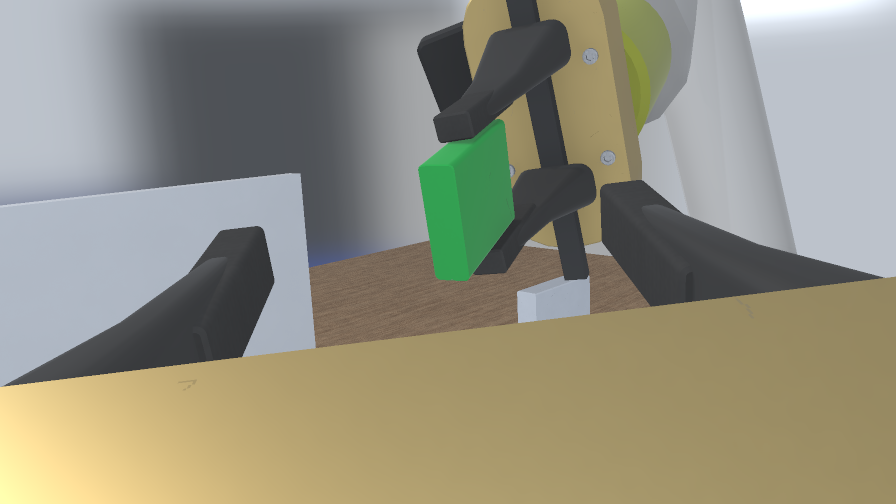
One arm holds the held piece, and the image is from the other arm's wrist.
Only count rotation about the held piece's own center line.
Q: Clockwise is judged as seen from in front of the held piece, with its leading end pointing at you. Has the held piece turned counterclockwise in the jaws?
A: No
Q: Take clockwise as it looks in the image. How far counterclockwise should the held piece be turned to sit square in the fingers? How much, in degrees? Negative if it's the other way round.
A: +7
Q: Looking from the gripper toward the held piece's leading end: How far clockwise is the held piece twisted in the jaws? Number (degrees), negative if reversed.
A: -7
